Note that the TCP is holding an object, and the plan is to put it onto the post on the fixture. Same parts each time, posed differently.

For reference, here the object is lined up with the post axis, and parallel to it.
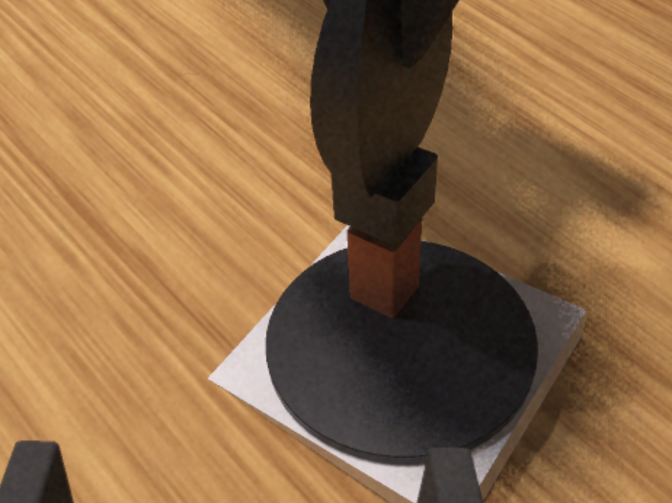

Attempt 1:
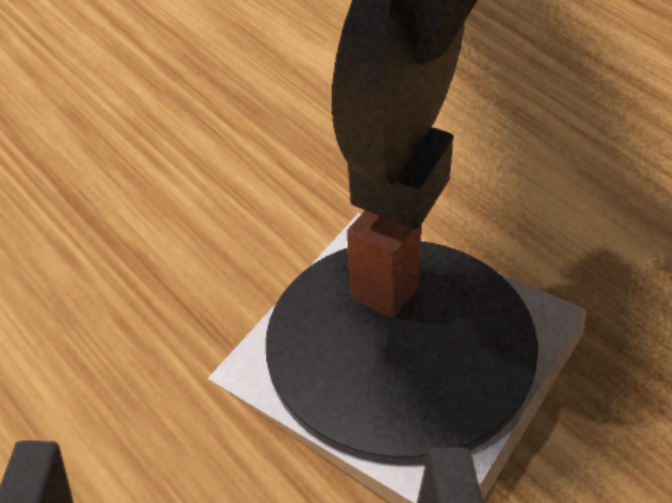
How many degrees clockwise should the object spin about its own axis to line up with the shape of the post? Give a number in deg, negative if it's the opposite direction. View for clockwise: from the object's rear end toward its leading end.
4
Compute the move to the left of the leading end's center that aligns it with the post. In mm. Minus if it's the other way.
5.5
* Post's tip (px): [384, 224]
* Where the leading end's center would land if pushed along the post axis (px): [399, 216]

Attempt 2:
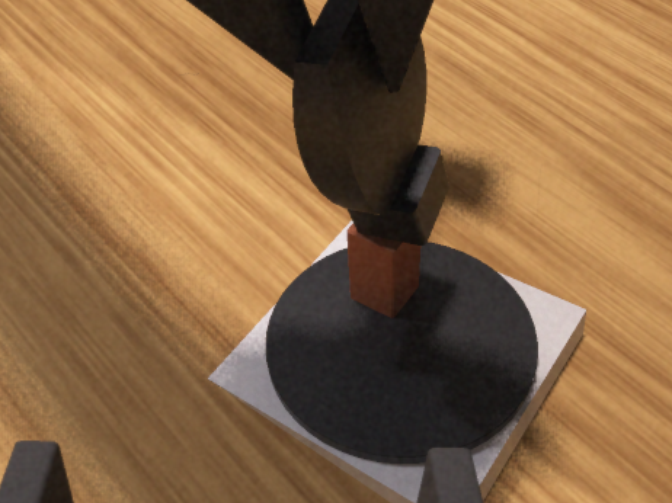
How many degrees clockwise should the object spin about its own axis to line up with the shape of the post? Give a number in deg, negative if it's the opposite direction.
9
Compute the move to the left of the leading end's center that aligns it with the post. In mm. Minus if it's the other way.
6.6
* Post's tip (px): [384, 224]
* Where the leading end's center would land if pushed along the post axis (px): [402, 218]

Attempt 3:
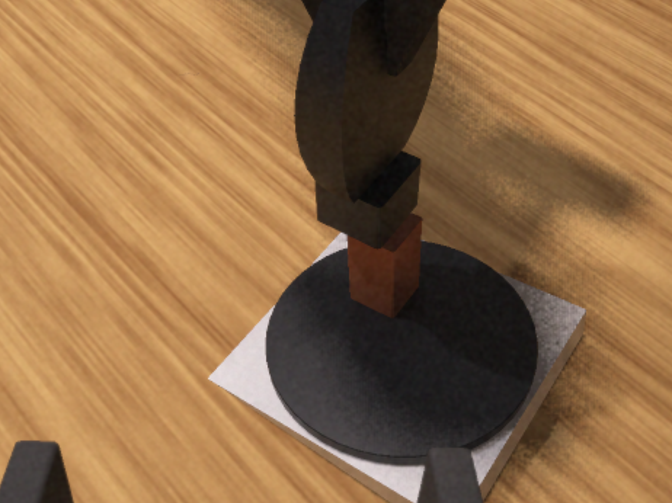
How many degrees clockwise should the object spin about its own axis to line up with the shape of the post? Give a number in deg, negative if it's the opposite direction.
0
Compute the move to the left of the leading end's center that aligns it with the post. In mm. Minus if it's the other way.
-6.2
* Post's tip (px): [384, 224]
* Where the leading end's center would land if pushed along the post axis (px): [367, 224]
